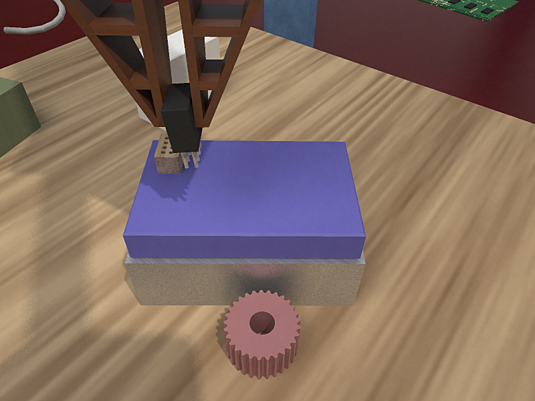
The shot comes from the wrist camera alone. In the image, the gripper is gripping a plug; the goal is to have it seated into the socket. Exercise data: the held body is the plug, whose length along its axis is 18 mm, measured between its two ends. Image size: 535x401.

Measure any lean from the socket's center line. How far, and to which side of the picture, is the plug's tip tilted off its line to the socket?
5° to the right
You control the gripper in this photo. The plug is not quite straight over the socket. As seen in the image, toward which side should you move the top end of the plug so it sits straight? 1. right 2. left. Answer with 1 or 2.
1
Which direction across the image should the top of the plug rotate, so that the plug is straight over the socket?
Right
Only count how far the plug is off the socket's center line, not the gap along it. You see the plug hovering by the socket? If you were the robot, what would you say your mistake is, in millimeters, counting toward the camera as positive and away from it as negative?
+28.0 mm
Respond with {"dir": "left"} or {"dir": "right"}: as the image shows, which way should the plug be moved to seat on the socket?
{"dir": "left"}
